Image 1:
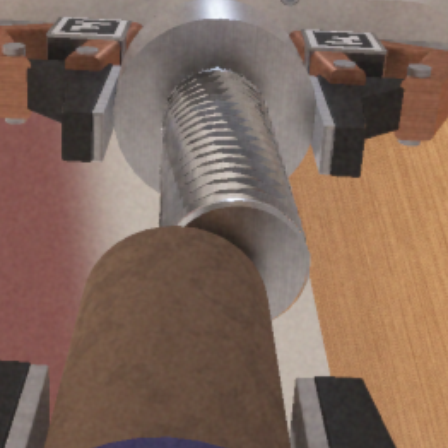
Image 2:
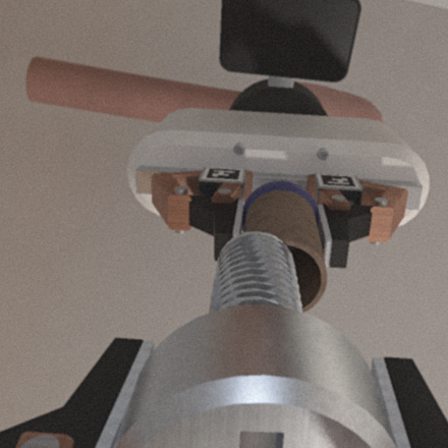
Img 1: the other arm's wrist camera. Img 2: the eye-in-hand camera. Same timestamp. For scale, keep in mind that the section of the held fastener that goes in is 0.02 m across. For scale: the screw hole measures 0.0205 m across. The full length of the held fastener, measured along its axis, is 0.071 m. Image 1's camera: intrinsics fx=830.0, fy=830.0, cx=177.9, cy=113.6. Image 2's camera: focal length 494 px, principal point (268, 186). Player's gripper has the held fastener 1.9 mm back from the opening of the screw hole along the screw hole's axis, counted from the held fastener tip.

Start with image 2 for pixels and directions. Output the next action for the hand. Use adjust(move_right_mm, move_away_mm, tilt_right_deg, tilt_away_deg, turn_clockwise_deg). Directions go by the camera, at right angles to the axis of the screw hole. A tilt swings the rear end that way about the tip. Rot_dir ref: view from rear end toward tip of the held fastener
adjust(7.2, 5.4, -2, 3, 0)
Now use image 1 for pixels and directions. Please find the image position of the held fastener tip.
(235, 269)
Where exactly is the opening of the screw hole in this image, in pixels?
(175, 308)
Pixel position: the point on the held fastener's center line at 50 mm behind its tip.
(215, 123)
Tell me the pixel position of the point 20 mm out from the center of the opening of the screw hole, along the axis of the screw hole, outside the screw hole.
(178, 236)
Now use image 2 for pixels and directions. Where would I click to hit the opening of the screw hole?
(282, 280)
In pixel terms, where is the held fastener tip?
(255, 265)
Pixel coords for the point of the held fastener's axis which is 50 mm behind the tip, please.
(255, 401)
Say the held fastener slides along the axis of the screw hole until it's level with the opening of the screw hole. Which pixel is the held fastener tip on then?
(255, 261)
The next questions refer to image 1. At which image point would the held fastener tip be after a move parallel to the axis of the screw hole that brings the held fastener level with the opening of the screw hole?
(235, 276)
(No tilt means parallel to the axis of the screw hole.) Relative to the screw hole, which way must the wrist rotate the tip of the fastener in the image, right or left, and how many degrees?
Left, 2 degrees
